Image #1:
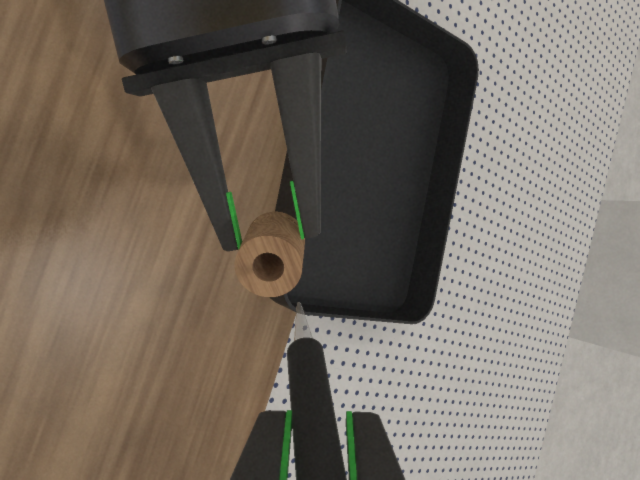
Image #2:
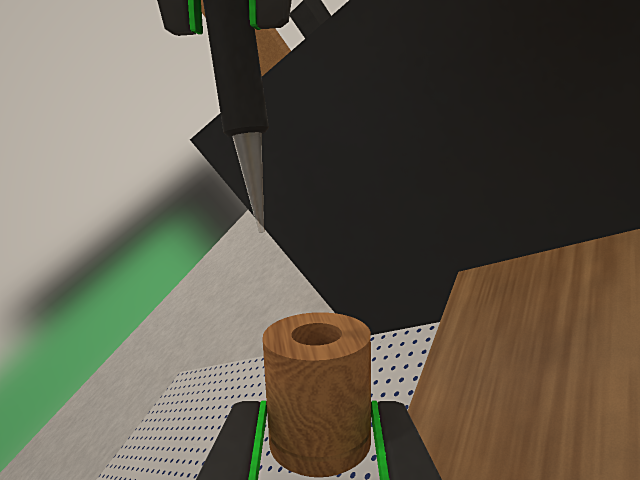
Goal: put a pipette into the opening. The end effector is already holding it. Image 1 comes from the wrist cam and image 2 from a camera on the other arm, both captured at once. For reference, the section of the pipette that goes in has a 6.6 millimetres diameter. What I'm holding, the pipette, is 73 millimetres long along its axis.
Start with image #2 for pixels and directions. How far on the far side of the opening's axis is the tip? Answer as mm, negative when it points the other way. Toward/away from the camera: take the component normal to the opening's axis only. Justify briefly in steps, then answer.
Image #2: tip at (261, 232), opening at (316, 333)
Image #1: tip at (298, 303), opening at (268, 267)
Let g be the gap along the axis, d the offset away from image #2's camera, and s the offset to the right in image #2
s ≈ -11.8 mm
In image #2 it looks 23.7 mm out along the axis: 0.9 g + 0.43 d + 0.03 s = 23.7
In image #1 it looks 9.0 mm out along the axis: 0.44 g + 0.77 d + 0.47 s = 9.0
Solving: g = 24.3 mm, d = 5.0 mm
Final answer: 5.0
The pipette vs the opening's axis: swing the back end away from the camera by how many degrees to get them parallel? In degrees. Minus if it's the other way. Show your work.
If it were straight, the pipette would be seen about 78° from end-on
It's seen about 85° from end-on
Its back end leans 85 - 78 = 7° further from the camera, so its tip points nearer to the camera
Final answer: -7
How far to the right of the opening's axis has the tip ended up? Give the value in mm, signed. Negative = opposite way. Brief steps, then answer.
Tip at (261, 232), opening at (316, 333)
Gap along the axis ≈ 24.1 mm
Pushed straight in, it lands at (267, 327)
Its miss has a component of 49.0 px to the left
Scale that way ≈ 4.14 px/mm
Offset = 49.0 / 4.14 = 11.8 mm
Final answer: -11.8
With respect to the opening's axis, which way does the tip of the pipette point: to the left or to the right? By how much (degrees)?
5° right
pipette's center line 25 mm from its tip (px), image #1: (305, 355)
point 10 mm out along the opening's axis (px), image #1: (265, 279)
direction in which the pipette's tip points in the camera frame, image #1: [-0.11, -0.45, 0.89]
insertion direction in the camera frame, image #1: [0.01, -0.36, 0.93]
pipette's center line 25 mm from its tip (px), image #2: (245, 124)
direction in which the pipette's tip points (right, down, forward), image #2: [0.13, 0.98, 0.11]
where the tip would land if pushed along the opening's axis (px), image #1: (302, 271)
